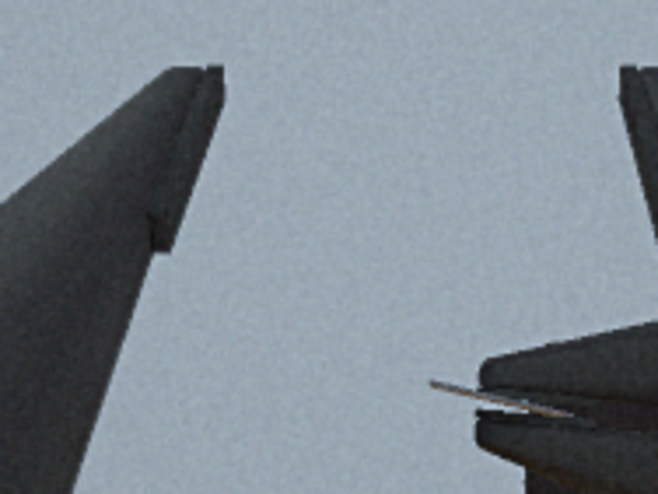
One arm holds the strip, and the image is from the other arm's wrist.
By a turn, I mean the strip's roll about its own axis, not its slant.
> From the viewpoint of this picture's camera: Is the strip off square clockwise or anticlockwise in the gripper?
clockwise
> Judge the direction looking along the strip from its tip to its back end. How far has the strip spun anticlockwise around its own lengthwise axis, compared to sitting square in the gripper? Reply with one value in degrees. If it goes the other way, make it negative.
-9
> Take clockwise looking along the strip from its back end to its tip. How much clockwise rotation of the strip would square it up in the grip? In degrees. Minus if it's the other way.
9
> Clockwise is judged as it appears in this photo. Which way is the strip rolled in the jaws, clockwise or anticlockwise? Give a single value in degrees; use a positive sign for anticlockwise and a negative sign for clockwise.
-9
